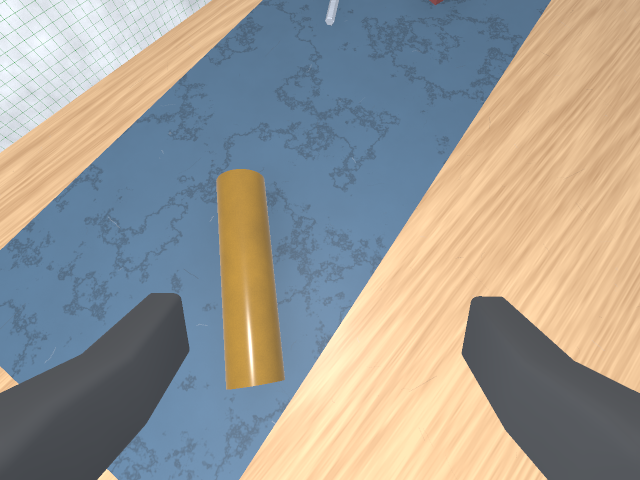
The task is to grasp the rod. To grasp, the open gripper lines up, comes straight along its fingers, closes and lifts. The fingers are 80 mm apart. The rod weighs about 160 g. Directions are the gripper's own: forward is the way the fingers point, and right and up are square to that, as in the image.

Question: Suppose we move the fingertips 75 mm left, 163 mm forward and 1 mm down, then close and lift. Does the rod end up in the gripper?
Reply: No.

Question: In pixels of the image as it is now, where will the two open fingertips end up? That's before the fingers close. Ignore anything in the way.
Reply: [172, 196] and [278, 197]

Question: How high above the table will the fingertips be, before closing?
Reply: 38 mm

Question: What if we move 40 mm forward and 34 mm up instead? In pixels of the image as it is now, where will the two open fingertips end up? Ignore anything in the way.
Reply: [215, 180] and [437, 181]

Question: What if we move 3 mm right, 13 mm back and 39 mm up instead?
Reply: [148, 203] and [531, 205]
